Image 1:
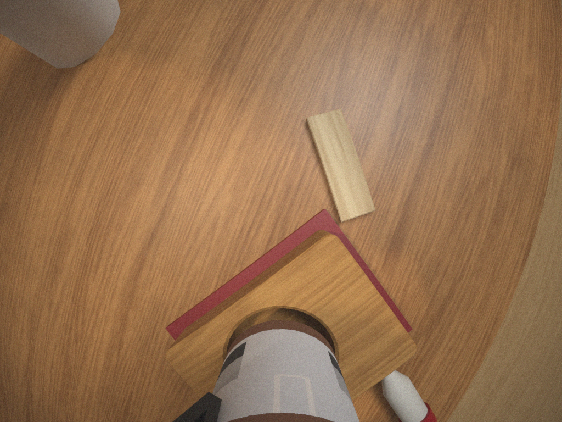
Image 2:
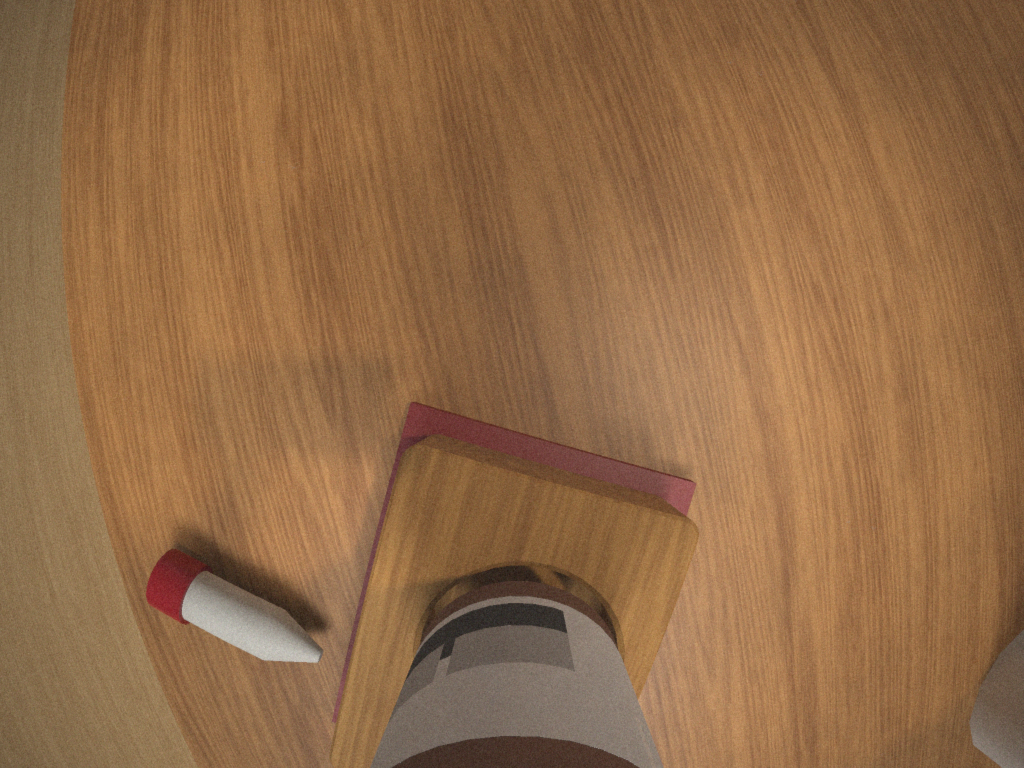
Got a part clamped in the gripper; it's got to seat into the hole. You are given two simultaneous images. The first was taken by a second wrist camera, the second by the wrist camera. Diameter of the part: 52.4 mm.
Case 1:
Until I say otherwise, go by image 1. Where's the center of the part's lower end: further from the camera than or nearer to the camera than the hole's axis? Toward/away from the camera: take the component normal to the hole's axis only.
further

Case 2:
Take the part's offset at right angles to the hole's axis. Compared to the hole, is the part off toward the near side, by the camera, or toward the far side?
Toward the far side, 0.7 mm.

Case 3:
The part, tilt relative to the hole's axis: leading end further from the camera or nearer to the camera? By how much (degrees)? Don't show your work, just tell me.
1° nearer

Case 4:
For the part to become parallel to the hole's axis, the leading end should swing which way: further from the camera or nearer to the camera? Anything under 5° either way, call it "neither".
neither

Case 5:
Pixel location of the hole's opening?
(280, 360)

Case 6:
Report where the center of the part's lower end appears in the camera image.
(280, 368)

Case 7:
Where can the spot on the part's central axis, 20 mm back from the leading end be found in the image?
(280, 391)

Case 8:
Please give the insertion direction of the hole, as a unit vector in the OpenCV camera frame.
[0.00, 0.00, 1.00]

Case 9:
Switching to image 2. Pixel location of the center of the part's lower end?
(517, 671)

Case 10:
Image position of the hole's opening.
(518, 660)

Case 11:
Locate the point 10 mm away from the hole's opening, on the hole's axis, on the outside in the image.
(519, 677)

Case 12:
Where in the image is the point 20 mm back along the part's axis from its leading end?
(517, 709)

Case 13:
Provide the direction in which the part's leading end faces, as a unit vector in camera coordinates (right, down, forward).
[0.01, 0.01, 1.00]

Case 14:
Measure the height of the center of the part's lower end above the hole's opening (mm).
7.8

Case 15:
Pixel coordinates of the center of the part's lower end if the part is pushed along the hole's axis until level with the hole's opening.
(517, 658)

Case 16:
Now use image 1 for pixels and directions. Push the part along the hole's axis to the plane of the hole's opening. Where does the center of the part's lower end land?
(280, 361)

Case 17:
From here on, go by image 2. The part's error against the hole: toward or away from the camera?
Toward
